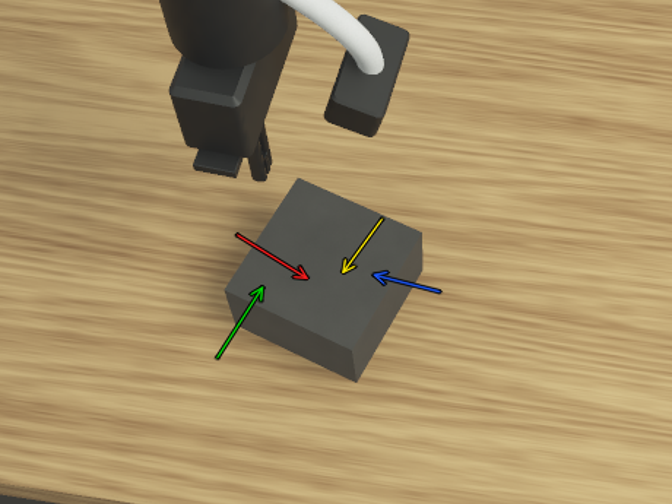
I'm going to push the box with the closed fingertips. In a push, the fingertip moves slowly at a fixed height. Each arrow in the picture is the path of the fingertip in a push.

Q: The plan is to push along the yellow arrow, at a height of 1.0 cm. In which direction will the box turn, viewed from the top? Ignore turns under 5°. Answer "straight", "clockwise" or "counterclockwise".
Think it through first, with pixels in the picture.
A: The push goes from (382, 219) to (343, 272).
In the picture, it goes mostly down.
The center of mass is at (327, 279). Projected to the push's height, it's at (328, 290).
The push's line passes through the center of mass.
Pushing down, through the center of mass, slides it with almost no turn.
Answer: straight
